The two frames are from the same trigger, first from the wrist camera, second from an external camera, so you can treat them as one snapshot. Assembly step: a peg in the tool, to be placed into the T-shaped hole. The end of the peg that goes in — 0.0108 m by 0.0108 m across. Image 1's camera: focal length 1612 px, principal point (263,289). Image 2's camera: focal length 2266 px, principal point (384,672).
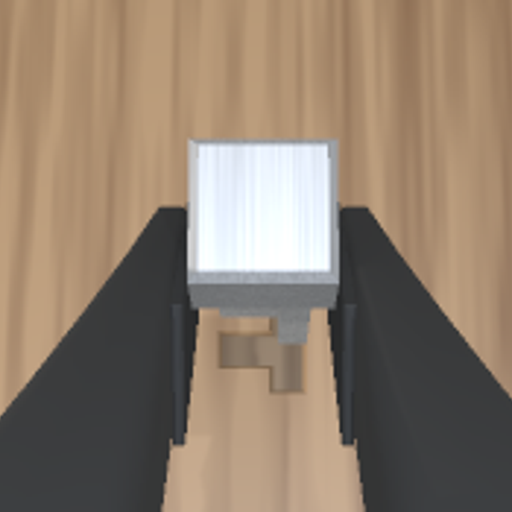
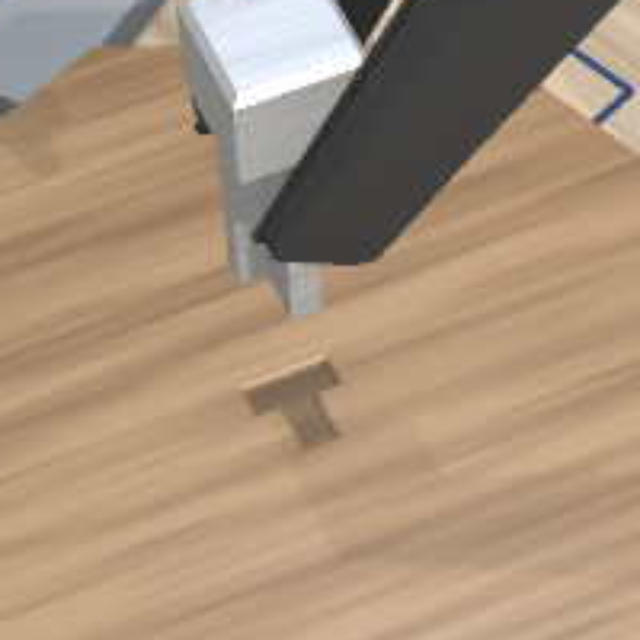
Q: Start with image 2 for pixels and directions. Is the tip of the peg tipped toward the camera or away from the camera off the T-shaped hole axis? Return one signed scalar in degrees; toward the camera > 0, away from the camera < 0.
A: 0
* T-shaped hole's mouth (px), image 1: (262,349)
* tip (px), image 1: (263,302)
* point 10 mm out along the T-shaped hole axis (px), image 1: (262,335)
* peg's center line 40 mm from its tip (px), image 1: (263,215)
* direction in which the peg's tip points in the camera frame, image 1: [0.00, 0.23, 0.97]
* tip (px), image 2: (288,281)
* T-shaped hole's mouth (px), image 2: (301,406)
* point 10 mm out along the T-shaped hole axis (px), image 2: (299,362)
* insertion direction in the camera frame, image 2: [0.00, 0.44, 0.90]
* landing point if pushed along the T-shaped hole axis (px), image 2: (295,408)
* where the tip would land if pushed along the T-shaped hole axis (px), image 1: (263,344)
